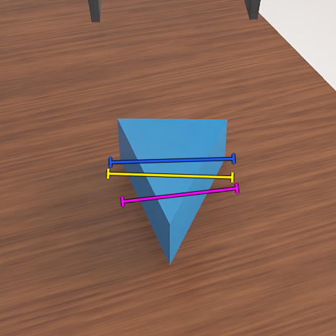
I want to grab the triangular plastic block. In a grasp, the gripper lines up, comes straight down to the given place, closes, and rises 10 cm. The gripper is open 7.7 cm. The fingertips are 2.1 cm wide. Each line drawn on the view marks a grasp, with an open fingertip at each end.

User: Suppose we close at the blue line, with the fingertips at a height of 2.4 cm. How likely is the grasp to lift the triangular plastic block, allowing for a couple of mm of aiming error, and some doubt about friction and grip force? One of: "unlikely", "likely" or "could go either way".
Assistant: likely
